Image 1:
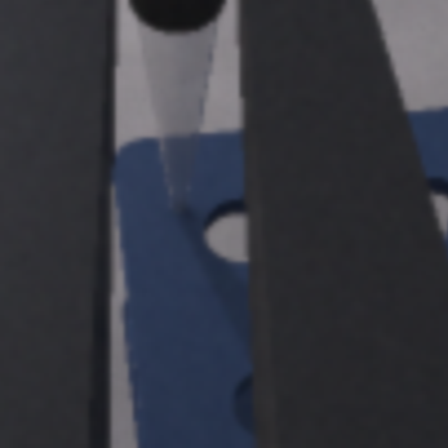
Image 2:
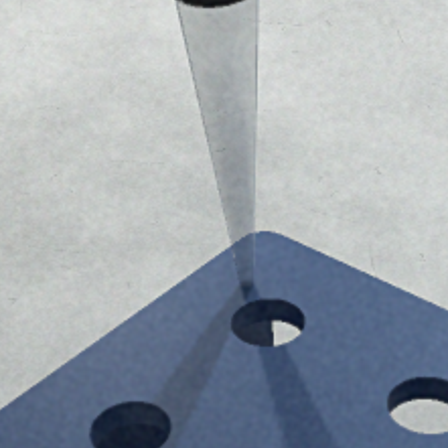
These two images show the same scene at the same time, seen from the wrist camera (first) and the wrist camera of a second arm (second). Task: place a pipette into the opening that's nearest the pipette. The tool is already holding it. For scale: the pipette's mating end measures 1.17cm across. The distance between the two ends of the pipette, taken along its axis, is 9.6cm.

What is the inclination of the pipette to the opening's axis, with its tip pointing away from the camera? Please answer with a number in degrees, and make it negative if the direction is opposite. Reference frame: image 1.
1.5
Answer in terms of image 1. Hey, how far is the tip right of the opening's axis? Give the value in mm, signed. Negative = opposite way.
-10.1
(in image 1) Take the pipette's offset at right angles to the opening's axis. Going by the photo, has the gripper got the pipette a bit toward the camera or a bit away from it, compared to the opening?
A bit away from the camera, 3.8 mm.
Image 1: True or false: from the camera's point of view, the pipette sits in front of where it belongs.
False
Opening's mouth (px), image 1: (242, 229)
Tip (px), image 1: (179, 206)
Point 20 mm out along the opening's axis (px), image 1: (247, 156)
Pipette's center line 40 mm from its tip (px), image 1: (177, 50)
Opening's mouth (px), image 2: (267, 321)
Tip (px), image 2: (246, 283)
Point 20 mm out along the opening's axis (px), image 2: (261, 217)
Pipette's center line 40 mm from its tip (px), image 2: (223, 59)
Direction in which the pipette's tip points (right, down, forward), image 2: [0.09, 0.70, 0.71]
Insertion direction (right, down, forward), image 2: [0.07, 0.71, 0.70]
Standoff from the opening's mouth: 0.2 mm
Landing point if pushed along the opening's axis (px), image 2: (246, 283)
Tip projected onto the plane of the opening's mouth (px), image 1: (179, 207)
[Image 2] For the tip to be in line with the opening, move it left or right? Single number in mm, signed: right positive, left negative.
3.1
